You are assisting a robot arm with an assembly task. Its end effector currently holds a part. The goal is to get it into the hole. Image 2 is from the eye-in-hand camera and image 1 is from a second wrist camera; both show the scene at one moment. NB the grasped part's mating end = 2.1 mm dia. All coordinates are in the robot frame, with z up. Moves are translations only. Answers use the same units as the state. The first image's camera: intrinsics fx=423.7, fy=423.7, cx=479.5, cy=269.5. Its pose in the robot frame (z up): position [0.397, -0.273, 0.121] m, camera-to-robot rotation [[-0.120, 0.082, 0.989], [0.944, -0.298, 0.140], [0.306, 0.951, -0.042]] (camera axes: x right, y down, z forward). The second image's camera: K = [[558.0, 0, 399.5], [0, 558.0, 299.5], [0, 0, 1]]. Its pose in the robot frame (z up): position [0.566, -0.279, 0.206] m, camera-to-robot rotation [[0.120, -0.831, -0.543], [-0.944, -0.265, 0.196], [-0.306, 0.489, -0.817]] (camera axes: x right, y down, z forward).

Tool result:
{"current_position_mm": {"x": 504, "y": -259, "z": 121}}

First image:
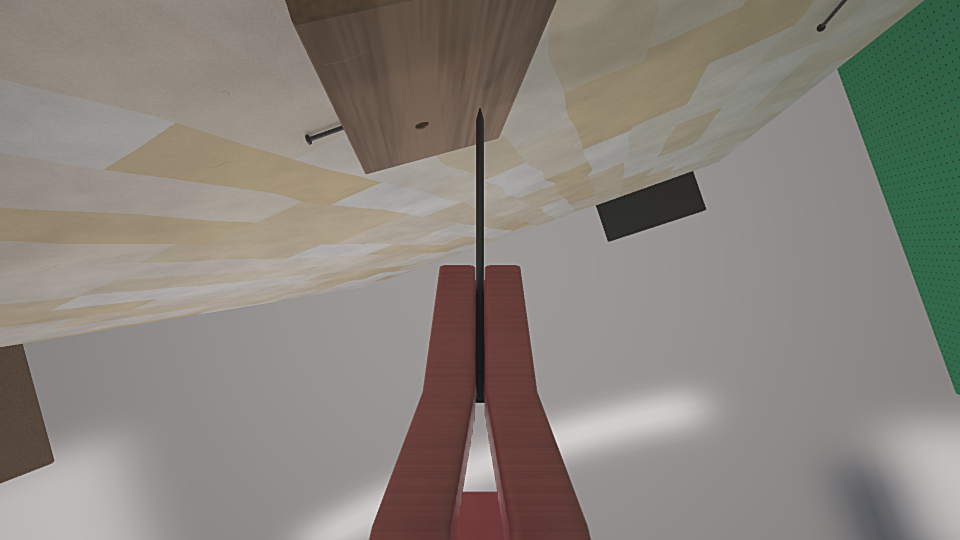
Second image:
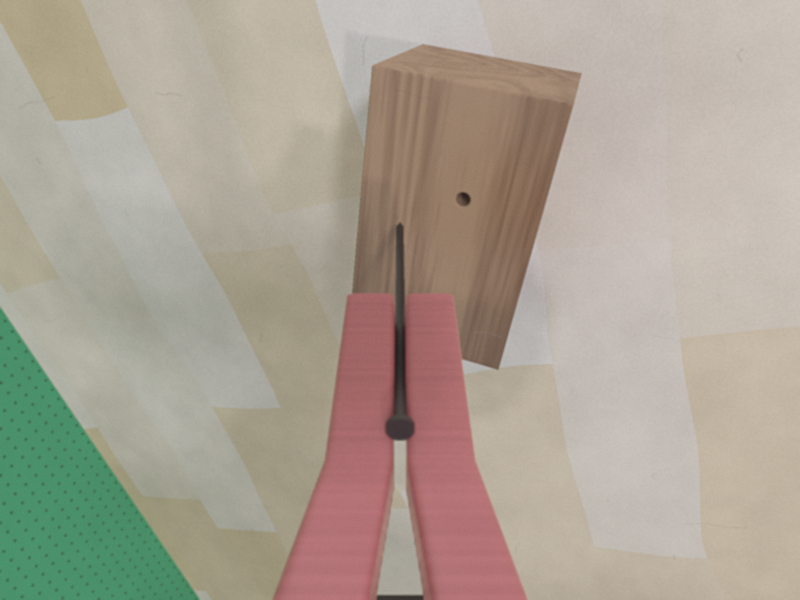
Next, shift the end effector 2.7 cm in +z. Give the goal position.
{"x": 504, "y": -259, "z": 148}
